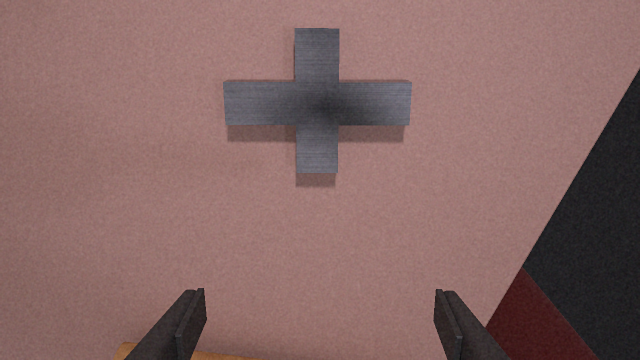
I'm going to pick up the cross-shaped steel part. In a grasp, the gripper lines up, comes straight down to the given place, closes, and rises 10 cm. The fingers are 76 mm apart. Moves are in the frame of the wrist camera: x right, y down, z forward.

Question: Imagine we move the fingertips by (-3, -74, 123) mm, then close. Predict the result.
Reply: A finger hits the cross-shaped steel part on the way in.
